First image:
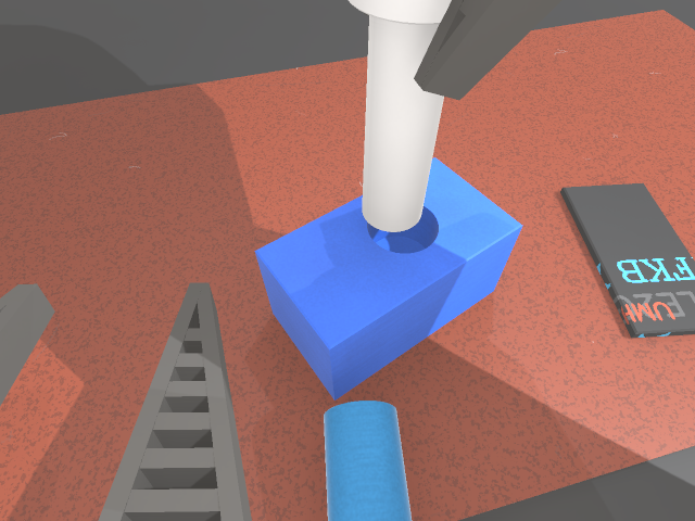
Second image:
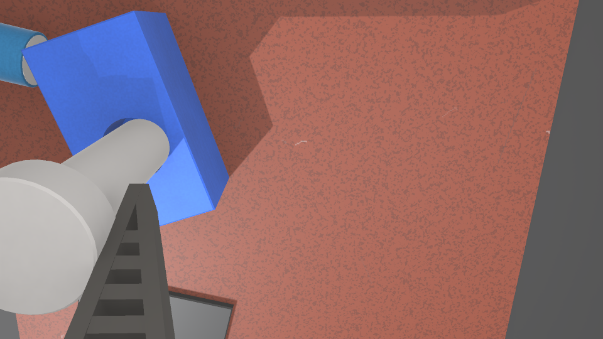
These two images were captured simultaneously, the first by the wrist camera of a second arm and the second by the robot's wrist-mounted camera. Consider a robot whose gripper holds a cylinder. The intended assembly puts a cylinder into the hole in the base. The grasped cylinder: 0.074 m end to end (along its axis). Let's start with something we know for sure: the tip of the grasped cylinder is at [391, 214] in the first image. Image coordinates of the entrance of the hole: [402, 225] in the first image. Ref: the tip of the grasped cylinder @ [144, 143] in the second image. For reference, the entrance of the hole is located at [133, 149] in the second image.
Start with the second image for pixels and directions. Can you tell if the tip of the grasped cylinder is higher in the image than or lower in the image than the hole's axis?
Higher

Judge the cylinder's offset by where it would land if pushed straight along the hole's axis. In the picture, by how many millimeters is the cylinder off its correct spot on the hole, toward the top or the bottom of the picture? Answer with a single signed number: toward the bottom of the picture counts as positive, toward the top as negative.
-2.2 mm

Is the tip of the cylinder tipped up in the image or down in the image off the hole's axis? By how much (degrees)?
Up, 1 degree

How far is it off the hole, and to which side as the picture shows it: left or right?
4.3 mm to the right

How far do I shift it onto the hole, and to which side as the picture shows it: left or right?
4.3 mm to the left
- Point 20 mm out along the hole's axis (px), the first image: [409, 175]
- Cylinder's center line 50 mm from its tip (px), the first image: [409, 53]
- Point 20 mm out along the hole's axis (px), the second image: [110, 166]
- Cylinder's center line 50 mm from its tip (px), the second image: [76, 201]
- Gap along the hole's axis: 1.4 mm
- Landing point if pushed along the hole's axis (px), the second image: [145, 142]
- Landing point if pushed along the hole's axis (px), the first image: [391, 217]
